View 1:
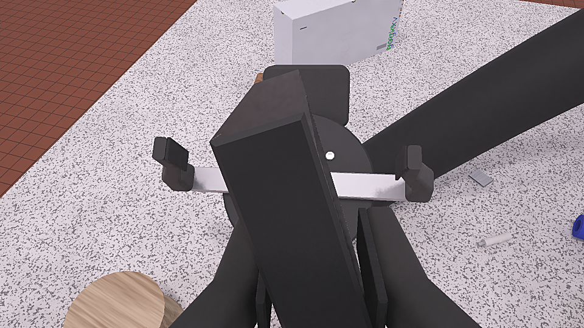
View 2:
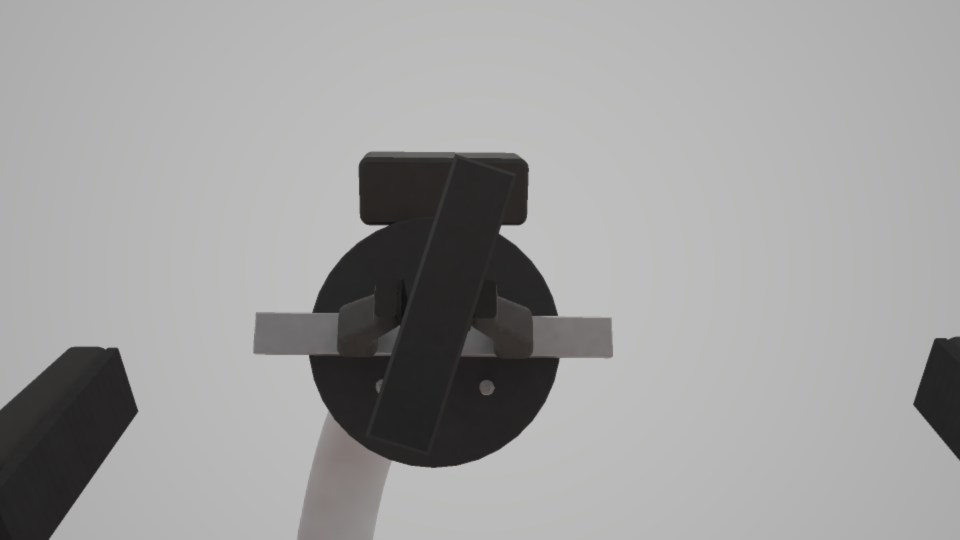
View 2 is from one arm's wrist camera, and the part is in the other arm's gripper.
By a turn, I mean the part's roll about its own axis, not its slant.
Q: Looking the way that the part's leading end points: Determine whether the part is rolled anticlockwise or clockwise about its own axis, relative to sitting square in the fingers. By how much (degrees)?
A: 16.5° anticlockwise
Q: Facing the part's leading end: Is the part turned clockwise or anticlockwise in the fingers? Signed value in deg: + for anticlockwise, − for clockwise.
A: -16.5
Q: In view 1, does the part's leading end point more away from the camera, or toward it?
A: away
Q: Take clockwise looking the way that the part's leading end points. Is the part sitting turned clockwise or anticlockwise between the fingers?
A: anticlockwise
